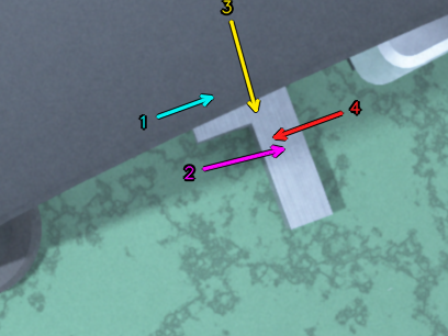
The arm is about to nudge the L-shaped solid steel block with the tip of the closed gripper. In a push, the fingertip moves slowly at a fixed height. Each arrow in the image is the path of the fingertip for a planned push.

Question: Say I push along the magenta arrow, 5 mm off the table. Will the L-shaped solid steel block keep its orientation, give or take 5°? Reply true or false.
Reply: false
